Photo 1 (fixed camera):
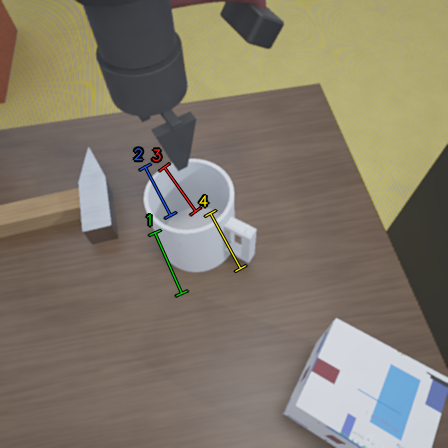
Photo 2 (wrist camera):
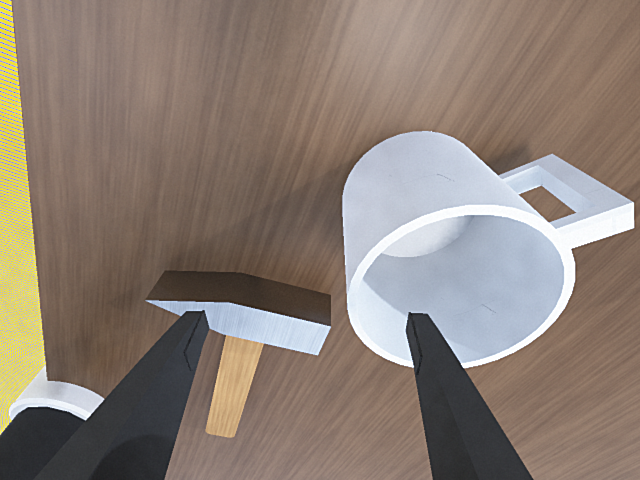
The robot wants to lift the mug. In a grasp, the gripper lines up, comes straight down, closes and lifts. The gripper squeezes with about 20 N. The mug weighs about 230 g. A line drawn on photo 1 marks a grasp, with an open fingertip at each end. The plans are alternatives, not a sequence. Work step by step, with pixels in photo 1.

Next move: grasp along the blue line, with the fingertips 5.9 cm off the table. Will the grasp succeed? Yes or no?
Open fingertips: (145, 167) and (170, 215)
Way in: clear.
The fingers overlap it by 2.8 cm from their tips.
Width at the pads: 1.0 cm
Once gripped, the pads press on it about 5° from head-on.
Weight: about 230 g
Center of mass: (198, 223), 4.6 cm horizontally from the middle of where it's gripped
The pads can hold that.
Answer: Yes

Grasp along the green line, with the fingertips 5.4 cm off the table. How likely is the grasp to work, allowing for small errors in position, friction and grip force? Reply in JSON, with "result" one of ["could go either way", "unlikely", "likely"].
Open fingertips: (155, 232) and (181, 293)
Way in: a finger hits the mug at (149, 215).
Answer: {"result": "unlikely"}
